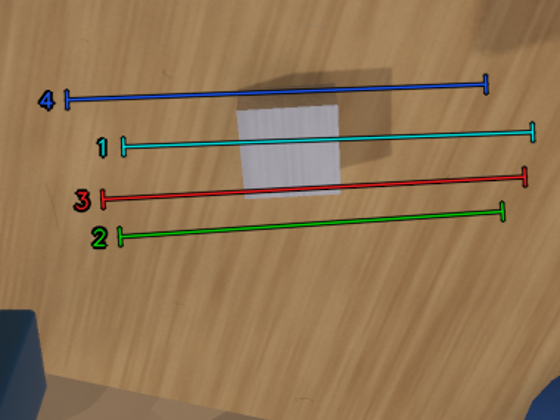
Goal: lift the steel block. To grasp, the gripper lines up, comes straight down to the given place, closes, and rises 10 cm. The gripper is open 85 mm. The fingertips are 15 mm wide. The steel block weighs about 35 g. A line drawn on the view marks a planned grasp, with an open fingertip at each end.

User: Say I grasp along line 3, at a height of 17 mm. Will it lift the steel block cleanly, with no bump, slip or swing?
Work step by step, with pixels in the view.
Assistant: Open fingertips: [103, 199] and [524, 176]
Way in: clear.
Between the pads: nothing. They close 6 mm short of it.
Answer: No.
